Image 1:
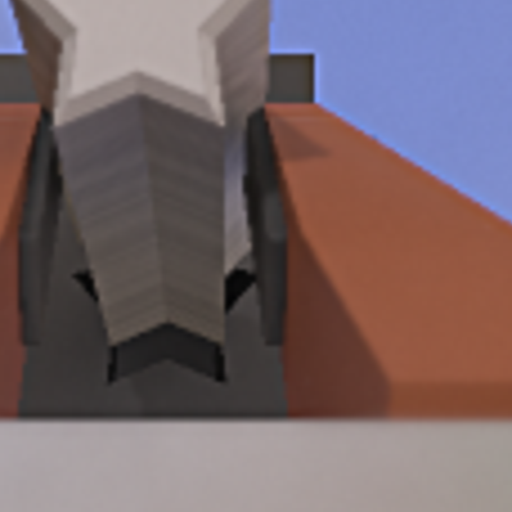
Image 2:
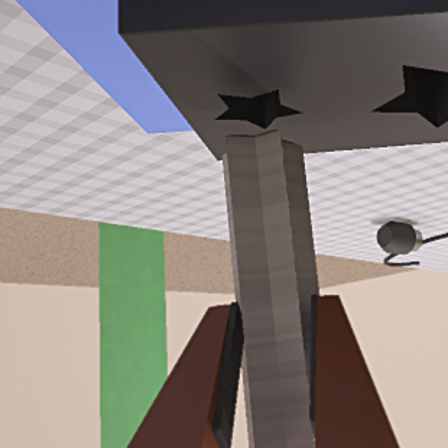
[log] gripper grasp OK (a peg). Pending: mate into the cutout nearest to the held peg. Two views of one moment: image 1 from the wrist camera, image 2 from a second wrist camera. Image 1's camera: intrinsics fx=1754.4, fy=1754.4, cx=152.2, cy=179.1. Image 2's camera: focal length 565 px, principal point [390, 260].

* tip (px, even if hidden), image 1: [167, 273]
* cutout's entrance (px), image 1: [166, 304]
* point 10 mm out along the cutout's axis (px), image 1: [167, 285]
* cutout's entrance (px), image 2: [256, 110]
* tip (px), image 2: [259, 142]
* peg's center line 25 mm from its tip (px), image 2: [269, 235]
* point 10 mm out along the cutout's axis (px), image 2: [258, 146]
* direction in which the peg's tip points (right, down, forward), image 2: [-0.13, -0.98, 0.16]
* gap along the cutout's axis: 8.1 mm
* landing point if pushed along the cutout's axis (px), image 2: [257, 113]
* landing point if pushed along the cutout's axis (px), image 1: [167, 289]
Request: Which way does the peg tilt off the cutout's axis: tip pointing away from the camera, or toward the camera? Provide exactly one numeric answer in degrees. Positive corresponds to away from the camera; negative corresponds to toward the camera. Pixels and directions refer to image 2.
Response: -1
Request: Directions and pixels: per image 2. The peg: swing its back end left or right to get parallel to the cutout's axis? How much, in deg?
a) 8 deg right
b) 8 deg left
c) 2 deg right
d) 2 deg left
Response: d
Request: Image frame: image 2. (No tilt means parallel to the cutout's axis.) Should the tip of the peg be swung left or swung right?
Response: It should be swung right.
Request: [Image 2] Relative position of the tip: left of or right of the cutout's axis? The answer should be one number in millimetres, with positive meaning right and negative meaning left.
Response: 0.3
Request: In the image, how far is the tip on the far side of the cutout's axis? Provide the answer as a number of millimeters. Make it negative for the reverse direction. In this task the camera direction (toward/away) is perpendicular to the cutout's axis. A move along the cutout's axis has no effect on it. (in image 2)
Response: 1.9
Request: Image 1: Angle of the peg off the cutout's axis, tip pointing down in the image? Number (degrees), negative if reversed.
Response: 1
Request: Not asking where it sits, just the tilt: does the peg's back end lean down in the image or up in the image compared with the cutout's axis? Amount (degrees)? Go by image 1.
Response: 1 deg up
